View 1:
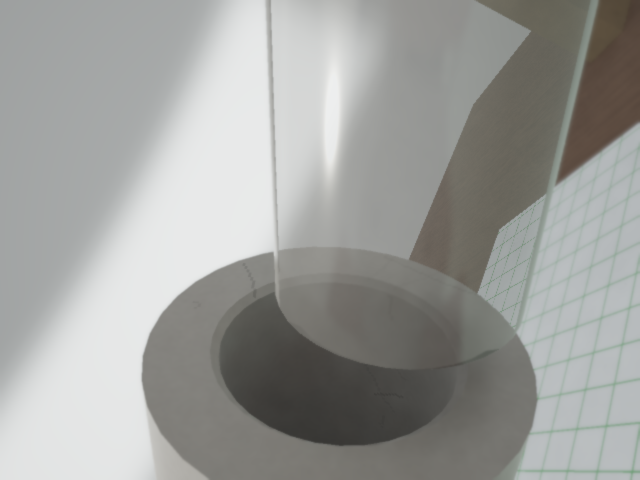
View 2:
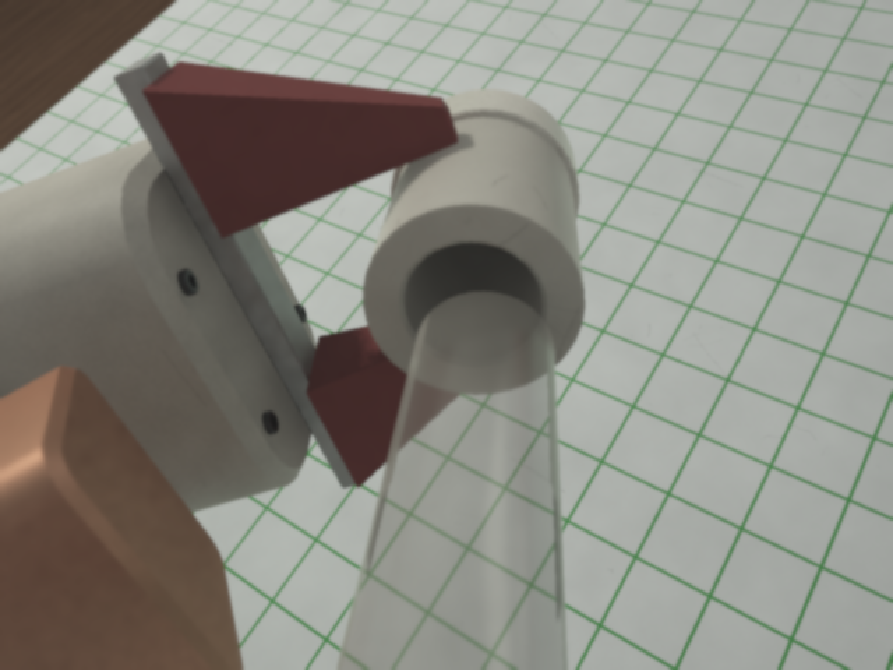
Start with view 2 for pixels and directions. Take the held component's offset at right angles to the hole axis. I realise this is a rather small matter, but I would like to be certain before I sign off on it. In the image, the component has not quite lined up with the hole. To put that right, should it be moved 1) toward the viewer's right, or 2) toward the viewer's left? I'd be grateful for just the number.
2
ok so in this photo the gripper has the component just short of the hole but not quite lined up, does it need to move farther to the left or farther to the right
farther to the left
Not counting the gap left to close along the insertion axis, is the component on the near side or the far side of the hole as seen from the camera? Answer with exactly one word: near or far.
far
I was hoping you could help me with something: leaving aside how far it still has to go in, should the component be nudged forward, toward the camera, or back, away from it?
forward
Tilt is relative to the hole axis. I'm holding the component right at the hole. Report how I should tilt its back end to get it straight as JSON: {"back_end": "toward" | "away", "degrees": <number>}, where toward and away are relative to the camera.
{"back_end": "away", "degrees": 2.2}
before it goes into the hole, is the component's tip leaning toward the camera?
no
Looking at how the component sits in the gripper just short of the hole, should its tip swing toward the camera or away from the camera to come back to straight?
Its tip should swing 2.2° toward the camera.
